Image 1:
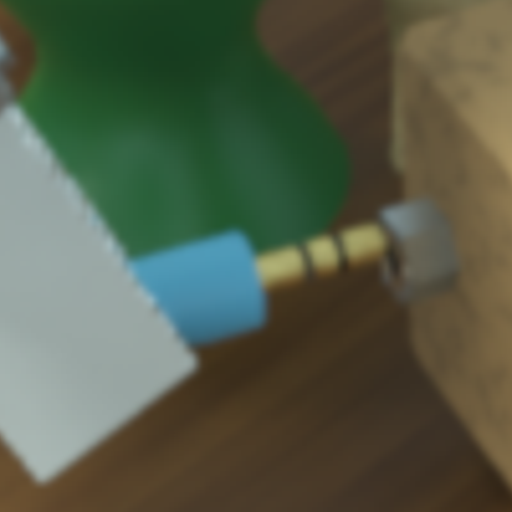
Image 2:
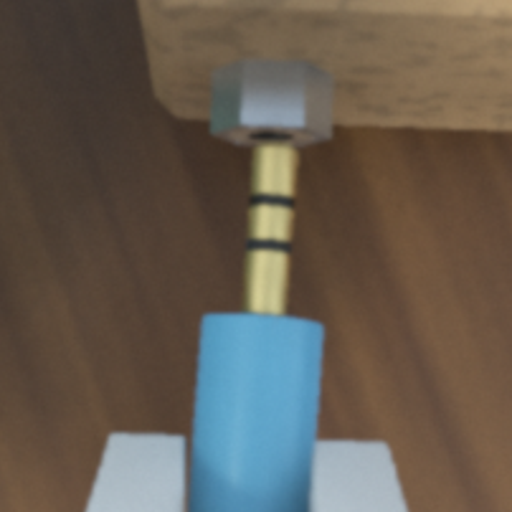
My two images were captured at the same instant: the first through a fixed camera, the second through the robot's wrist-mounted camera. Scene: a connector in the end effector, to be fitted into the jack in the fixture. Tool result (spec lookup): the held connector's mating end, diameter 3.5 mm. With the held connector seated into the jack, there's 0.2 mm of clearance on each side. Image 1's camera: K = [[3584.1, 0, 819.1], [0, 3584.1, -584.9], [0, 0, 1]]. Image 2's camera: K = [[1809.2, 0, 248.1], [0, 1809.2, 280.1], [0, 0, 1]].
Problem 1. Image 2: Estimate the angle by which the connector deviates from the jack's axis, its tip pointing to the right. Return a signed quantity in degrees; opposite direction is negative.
2
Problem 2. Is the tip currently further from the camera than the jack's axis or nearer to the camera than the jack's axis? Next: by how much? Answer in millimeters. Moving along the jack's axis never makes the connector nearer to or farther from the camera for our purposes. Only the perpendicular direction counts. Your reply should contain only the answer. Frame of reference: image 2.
nearer, 3 mm
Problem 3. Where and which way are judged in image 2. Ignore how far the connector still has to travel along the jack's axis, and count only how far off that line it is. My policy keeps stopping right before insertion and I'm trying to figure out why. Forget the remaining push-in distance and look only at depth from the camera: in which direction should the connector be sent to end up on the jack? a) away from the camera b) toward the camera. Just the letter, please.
a
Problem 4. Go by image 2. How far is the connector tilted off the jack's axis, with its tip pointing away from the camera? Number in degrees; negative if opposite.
1
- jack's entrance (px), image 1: (392, 259)
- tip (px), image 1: (381, 240)
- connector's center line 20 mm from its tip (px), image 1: (188, 296)
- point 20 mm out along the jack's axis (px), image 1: (204, 323)
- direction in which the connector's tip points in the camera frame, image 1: [0.88, -0.17, 0.44]
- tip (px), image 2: (276, 144)
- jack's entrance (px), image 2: (270, 136)
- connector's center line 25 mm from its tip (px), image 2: (252, 464)
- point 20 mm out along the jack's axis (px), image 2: (262, 385)
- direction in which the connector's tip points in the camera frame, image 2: [0.08, -0.99, 0.13]
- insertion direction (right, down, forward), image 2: [0.03, -0.99, 0.12]
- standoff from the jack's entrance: 1 mm
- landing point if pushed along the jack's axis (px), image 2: (276, 128)
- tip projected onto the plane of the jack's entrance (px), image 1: (393, 236)
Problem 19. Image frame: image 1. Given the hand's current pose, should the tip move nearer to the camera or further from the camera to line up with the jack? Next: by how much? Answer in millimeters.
further, 2 mm
